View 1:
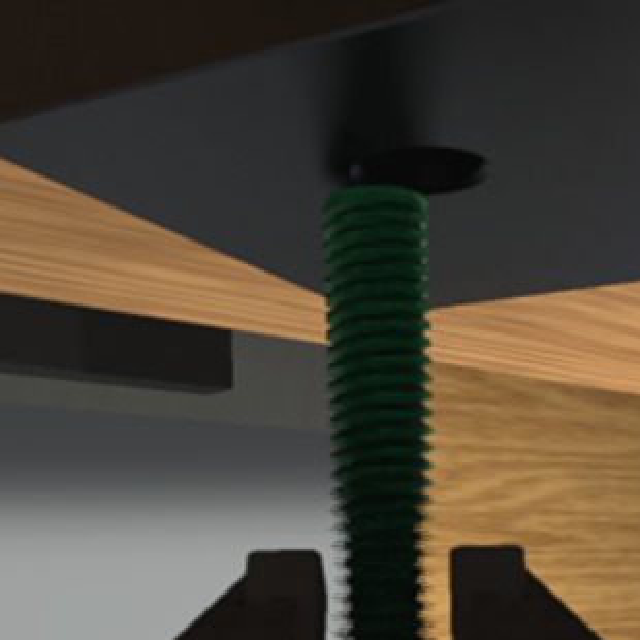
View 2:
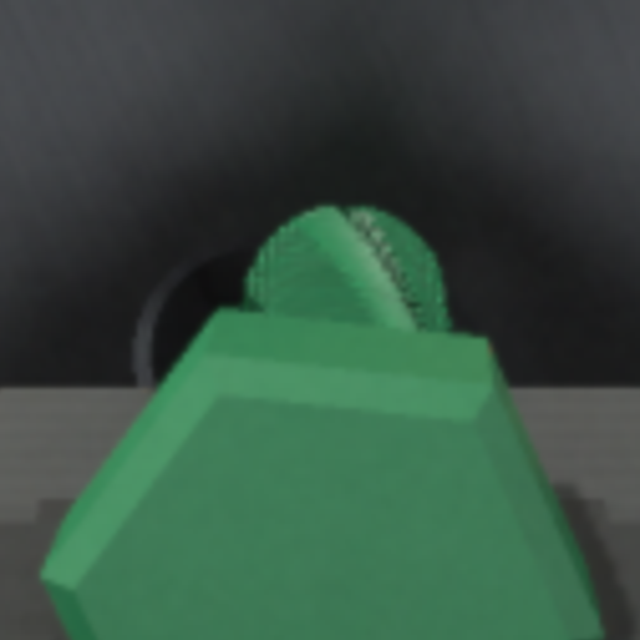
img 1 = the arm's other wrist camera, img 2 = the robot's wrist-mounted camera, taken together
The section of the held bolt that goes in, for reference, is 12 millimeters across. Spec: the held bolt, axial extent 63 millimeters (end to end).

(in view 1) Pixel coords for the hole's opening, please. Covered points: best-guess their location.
(421, 172)
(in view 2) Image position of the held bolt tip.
(345, 300)
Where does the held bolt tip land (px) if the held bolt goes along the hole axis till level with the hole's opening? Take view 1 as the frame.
(375, 186)
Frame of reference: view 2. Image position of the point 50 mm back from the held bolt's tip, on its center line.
(329, 526)
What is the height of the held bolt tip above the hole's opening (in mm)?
1.6 mm
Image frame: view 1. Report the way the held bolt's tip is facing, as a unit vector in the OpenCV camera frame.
[-0.02, -1.00, 0.00]
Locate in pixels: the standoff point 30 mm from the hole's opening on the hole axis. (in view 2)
(232, 485)
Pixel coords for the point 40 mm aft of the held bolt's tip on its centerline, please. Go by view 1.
(383, 565)
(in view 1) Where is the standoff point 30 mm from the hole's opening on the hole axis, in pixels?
(428, 455)
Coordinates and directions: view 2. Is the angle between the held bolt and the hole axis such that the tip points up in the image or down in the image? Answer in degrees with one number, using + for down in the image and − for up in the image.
0
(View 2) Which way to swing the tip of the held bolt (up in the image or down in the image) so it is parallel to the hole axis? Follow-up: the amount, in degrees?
0°
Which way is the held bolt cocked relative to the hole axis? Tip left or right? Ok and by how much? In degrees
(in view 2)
0°
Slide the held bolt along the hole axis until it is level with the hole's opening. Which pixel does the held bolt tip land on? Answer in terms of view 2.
(346, 295)
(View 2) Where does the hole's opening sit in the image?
(259, 358)
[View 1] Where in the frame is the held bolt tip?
(375, 200)
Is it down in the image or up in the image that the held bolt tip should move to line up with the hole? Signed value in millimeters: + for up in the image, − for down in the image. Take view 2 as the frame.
-3.9
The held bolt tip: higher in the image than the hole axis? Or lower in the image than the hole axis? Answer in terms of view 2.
higher
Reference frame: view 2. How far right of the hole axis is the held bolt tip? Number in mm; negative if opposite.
5.2
